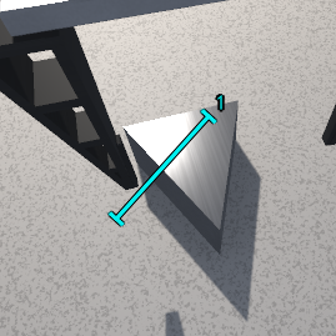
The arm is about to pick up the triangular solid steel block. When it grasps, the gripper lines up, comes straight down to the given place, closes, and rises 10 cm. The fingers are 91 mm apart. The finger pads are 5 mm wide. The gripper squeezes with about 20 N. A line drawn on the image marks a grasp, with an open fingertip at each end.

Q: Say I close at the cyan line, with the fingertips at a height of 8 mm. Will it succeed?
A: No
